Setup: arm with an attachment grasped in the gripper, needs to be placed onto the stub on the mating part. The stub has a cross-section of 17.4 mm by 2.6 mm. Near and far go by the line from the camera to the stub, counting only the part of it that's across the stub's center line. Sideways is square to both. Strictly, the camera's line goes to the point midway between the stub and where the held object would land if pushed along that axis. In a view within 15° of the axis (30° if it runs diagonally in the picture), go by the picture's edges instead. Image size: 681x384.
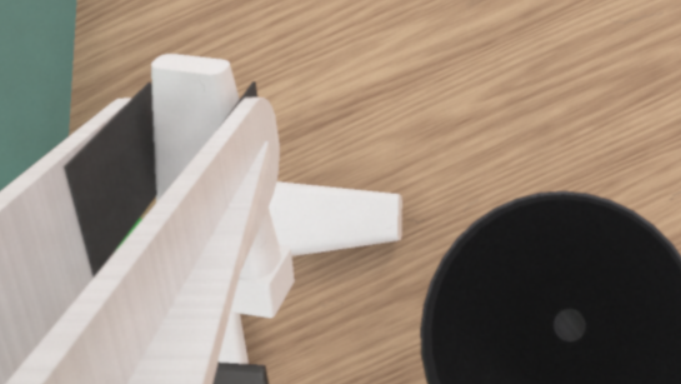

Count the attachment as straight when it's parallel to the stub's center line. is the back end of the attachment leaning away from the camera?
no

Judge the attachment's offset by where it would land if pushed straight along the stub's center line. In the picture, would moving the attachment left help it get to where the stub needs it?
Yes

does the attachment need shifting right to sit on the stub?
no

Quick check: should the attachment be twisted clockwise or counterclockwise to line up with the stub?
counterclockwise

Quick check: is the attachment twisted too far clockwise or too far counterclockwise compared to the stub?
clockwise

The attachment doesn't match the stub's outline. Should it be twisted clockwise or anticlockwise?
anticlockwise

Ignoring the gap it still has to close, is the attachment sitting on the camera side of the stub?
No

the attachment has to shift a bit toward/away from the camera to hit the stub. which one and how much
toward, 1.5 mm

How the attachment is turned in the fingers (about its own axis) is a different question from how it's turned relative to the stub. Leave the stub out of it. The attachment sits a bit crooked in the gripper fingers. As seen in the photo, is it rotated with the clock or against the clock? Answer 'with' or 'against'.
with

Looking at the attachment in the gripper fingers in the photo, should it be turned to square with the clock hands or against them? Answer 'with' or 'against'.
against

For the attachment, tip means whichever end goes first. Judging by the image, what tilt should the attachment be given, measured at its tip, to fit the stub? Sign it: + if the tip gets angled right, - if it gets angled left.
2°

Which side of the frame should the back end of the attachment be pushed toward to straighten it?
Left
